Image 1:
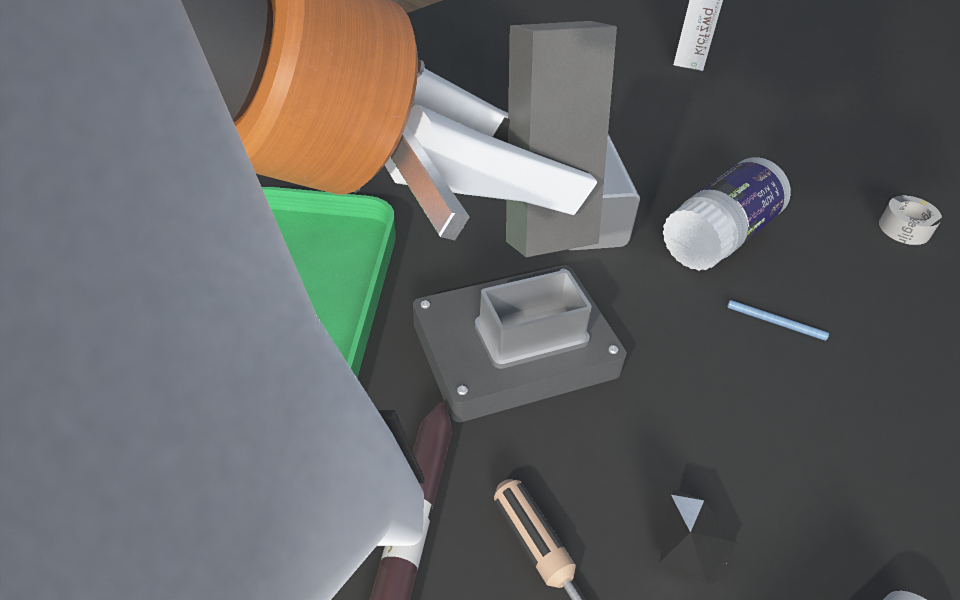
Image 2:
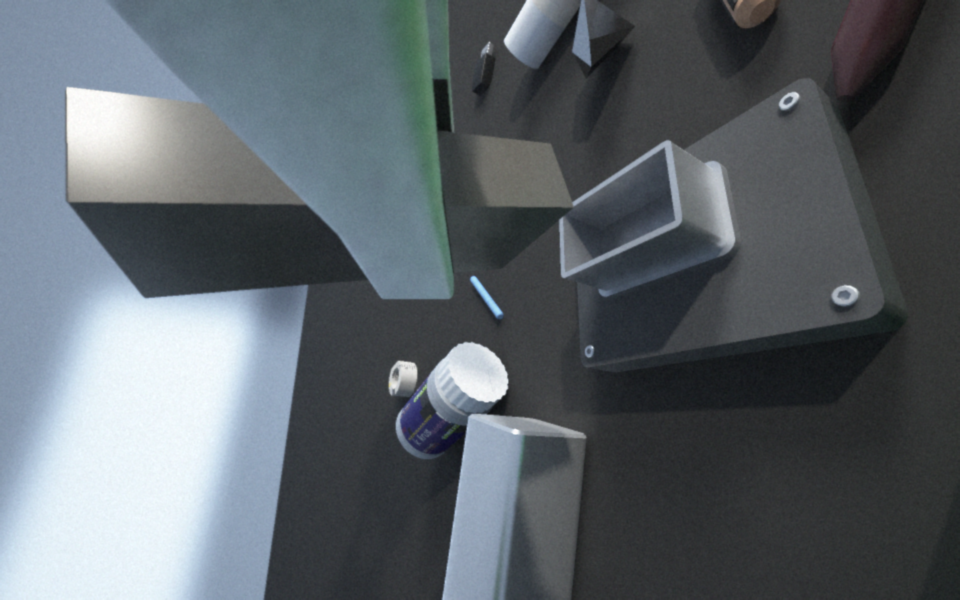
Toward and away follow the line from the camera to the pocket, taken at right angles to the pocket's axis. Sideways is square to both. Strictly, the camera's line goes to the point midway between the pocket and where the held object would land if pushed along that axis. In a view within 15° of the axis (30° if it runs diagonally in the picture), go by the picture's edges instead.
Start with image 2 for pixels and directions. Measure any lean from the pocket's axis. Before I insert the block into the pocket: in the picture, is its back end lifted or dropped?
Dropped
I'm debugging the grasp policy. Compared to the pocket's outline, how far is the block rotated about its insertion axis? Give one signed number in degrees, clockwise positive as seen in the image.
-4°
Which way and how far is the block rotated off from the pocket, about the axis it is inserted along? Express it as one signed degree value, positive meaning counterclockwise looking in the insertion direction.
+4°
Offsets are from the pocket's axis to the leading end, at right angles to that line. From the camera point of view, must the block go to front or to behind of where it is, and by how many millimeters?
To front, 2 mm
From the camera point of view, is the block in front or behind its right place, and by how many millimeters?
Behind, 2 mm
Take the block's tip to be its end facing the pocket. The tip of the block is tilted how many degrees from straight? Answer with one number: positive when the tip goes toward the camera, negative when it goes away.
-9°
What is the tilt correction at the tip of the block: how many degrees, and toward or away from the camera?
9° toward the camera
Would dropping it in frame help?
No
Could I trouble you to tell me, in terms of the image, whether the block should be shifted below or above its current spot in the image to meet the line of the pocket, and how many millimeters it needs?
Above, 8 mm
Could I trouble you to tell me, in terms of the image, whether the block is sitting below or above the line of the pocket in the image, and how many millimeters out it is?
Below, 8 mm
